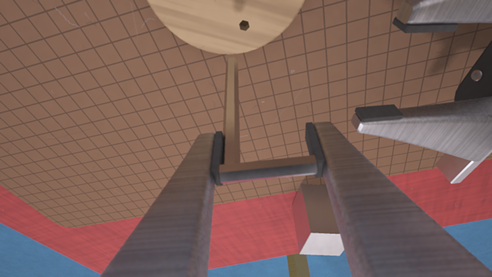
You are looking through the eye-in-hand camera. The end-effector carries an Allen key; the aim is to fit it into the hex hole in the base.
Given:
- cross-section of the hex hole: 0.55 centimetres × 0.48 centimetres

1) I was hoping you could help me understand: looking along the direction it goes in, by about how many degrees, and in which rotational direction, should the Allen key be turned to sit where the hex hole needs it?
22.0° clockwise
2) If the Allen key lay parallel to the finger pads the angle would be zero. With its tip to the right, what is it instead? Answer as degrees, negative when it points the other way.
-1.2
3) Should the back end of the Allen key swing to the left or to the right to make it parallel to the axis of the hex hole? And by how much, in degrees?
Left, 1.2 degrees
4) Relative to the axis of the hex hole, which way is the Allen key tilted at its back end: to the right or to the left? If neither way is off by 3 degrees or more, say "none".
none
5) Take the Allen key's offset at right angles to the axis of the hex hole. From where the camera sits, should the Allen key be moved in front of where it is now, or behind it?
in front
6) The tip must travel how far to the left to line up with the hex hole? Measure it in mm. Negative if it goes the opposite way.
-5.3
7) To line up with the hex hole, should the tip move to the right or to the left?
Right
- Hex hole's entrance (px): [244, 25]
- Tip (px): [232, 62]
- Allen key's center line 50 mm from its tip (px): [231, 140]
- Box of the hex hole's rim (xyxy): [239, 20, 249, 30]
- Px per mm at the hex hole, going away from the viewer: 2.1
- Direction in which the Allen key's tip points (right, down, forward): [-0.03, -0.68, 0.74]
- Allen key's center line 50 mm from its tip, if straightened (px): [227, 139]
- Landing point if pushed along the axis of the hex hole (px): [233, 38]
